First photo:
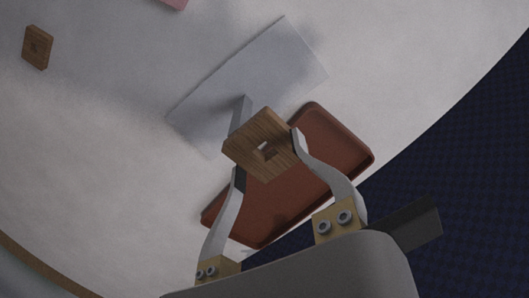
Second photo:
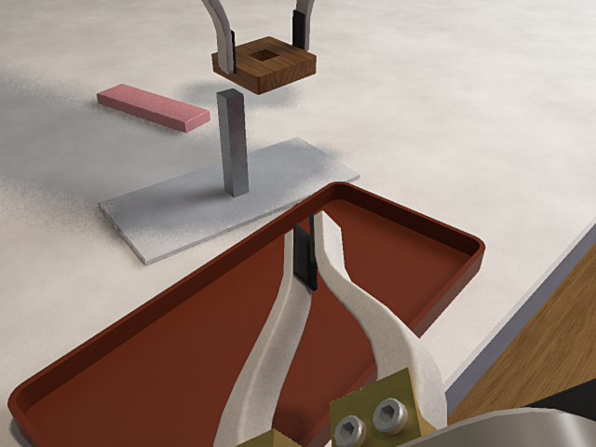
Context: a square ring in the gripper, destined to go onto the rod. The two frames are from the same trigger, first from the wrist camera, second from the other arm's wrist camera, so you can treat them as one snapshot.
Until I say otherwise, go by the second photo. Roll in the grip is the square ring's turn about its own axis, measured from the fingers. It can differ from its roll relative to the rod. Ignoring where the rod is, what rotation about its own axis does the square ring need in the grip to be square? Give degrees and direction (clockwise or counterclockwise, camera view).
5° clockwise

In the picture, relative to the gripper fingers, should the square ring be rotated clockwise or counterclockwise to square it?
It should be rotated clockwise.

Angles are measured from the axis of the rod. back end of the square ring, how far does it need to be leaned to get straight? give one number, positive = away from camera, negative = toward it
+3°

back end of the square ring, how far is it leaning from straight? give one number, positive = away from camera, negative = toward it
-3°

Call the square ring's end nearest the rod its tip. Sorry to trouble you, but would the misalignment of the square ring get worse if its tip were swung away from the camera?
Yes

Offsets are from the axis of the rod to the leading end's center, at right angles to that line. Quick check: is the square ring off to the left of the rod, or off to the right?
It's off to the right.

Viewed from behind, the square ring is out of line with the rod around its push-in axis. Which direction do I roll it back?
Clockwise
